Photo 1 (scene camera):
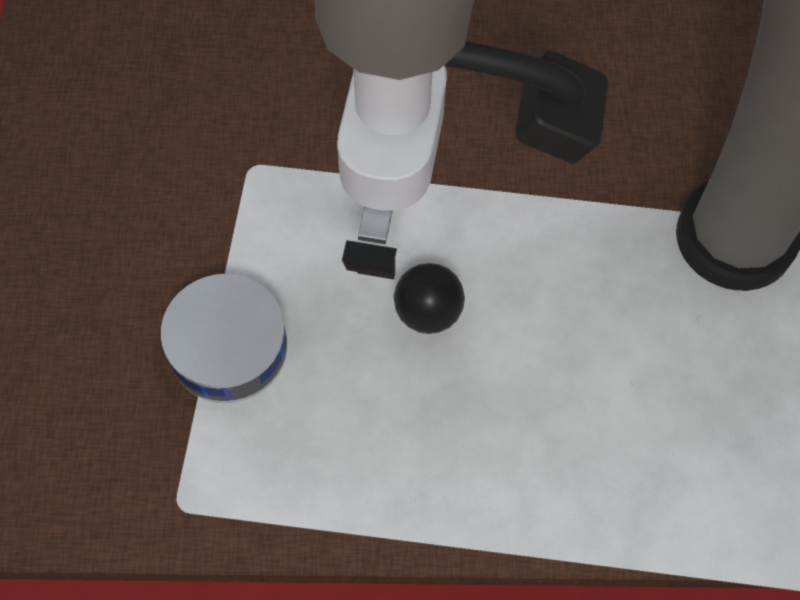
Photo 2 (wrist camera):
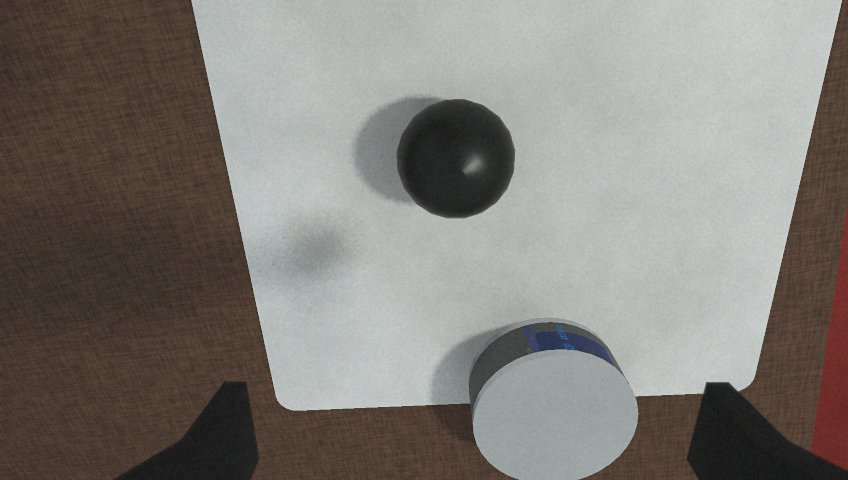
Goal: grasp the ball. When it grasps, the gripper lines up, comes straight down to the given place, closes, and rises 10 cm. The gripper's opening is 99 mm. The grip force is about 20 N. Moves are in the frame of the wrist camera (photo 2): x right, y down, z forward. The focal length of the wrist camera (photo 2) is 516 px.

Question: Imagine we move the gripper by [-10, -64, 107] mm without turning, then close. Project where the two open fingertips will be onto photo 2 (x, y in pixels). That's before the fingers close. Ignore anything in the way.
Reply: [310, 186] and [540, 185]

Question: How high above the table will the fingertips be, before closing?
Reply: 31 mm

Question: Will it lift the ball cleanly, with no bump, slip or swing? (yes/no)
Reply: yes
